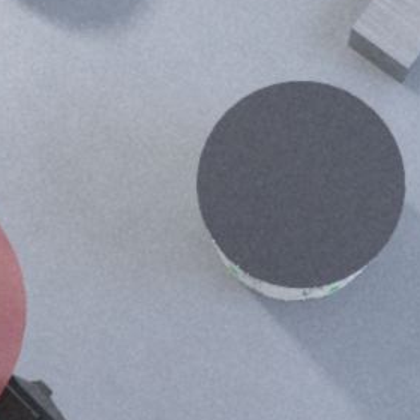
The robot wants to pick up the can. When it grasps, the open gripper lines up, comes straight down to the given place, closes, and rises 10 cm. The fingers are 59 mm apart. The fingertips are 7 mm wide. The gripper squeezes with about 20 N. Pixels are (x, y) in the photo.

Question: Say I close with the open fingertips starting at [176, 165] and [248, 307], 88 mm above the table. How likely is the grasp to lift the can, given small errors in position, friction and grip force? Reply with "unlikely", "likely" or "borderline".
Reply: unlikely
